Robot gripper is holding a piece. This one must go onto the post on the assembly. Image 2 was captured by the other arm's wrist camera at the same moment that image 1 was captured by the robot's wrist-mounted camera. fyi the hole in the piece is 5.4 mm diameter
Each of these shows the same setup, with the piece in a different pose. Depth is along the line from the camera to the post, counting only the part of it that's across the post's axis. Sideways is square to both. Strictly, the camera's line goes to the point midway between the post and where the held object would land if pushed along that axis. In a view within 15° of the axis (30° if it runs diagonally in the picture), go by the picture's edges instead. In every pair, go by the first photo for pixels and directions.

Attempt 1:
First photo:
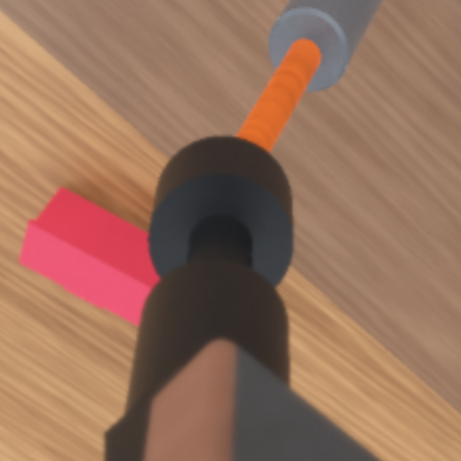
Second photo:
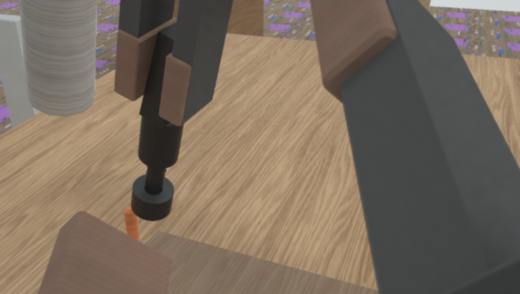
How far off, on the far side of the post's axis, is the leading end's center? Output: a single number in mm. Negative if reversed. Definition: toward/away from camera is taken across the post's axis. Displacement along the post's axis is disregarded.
-9.8
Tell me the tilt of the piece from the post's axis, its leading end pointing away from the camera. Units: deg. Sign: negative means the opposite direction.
16
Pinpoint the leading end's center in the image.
[223, 203]

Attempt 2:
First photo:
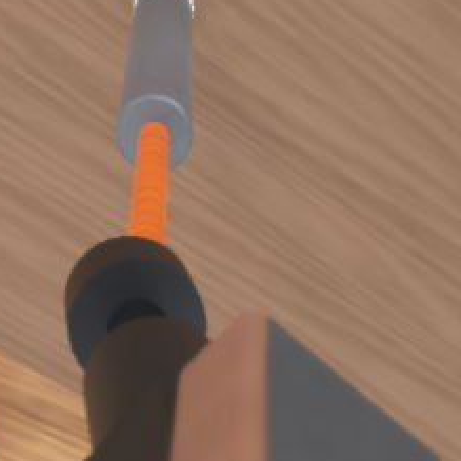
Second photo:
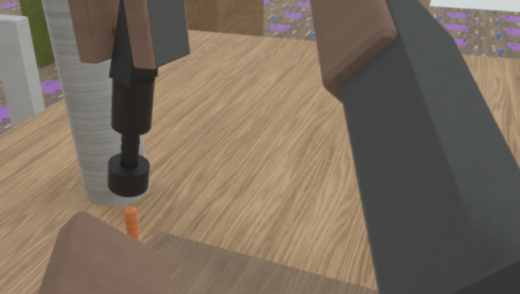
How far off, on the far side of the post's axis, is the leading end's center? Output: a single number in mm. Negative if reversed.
-0.1
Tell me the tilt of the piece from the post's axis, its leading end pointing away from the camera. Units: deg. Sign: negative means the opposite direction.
9
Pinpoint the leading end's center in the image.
[129, 301]

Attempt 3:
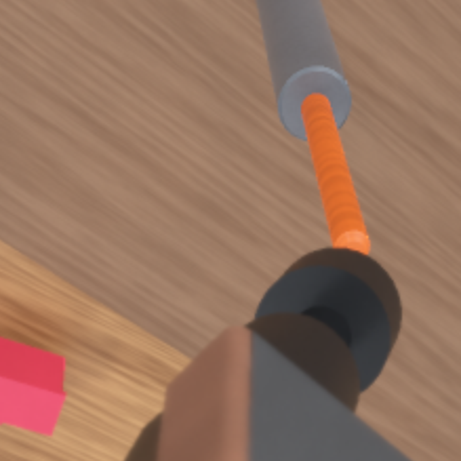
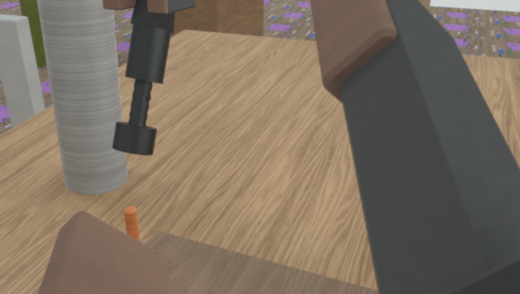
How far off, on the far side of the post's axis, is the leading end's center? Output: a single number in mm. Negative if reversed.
-5.1
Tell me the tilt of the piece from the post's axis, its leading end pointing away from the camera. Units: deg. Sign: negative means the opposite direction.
20
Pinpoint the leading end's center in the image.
[336, 313]

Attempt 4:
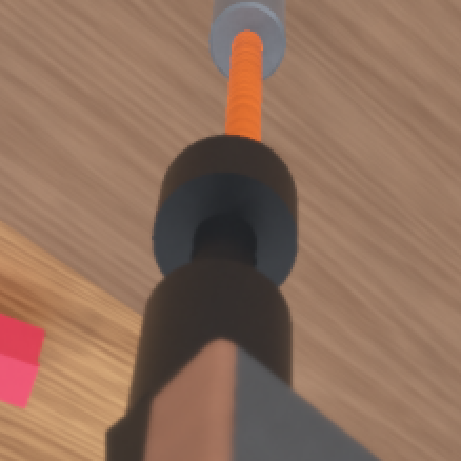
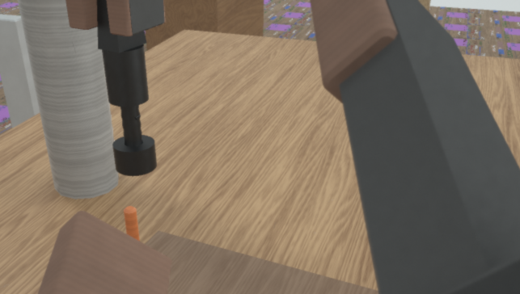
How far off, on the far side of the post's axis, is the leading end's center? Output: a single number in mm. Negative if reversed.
-4.4
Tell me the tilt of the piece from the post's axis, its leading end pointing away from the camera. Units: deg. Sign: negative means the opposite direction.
0
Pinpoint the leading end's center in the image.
[228, 202]

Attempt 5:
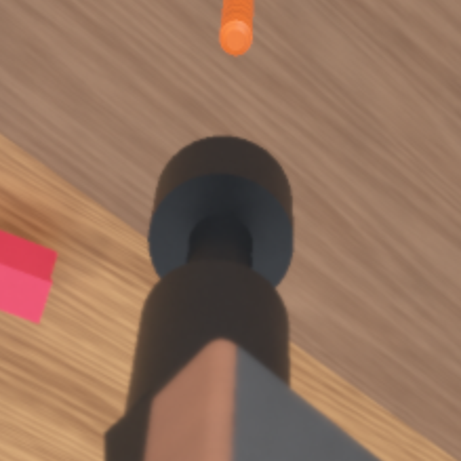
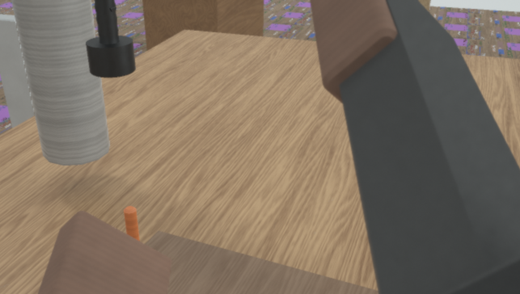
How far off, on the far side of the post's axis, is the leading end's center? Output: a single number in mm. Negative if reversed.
0.0
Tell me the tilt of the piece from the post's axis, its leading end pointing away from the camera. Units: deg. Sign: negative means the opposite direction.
0
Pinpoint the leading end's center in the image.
[223, 203]

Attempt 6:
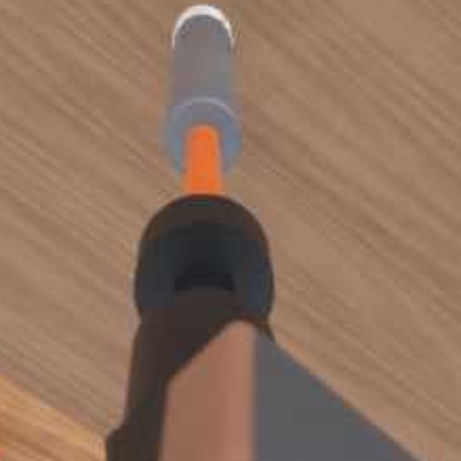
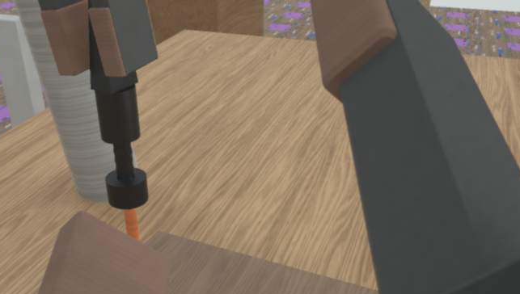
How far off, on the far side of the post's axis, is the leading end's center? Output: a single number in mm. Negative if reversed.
0.0
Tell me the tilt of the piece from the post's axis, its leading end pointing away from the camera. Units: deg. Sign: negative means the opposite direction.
0
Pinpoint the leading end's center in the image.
[204, 260]
